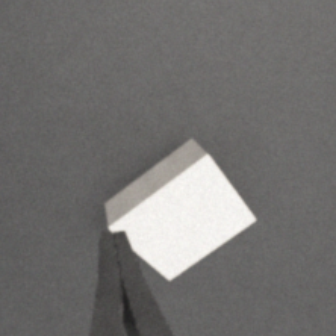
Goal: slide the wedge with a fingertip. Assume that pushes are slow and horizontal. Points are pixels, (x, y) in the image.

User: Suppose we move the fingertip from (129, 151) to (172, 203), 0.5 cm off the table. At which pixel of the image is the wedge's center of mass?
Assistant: (175, 207)

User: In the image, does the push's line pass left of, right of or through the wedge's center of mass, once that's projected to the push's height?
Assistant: Through it

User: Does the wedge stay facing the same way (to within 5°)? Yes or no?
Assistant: Yes
